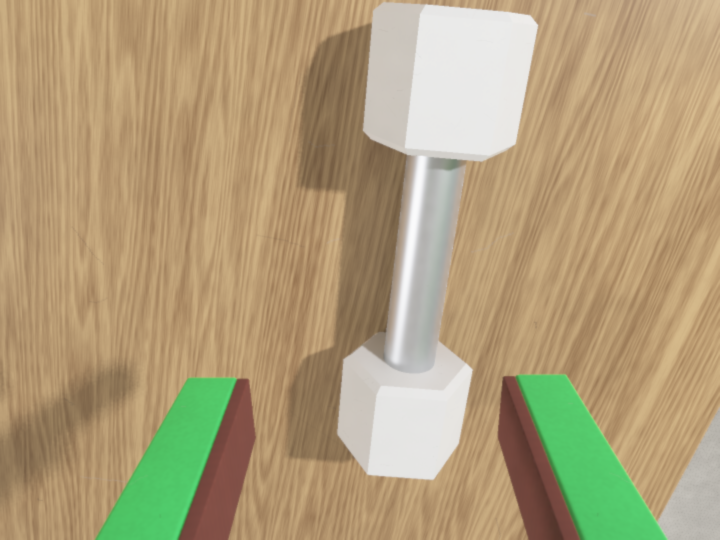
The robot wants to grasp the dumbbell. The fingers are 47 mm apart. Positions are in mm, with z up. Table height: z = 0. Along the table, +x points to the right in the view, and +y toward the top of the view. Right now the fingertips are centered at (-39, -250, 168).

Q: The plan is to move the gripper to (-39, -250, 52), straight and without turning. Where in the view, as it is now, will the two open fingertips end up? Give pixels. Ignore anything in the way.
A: (310, 216) and (436, 214)

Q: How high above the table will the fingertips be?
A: 52 mm

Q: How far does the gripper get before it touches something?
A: All the way

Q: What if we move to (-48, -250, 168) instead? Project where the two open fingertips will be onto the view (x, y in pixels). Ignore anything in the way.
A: (204, 407) and (450, 405)

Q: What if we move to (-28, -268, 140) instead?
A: (323, 396) and (515, 394)

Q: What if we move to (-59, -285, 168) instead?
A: (172, 539) and (390, 538)

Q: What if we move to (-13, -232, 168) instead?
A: (391, 322) and (657, 319)
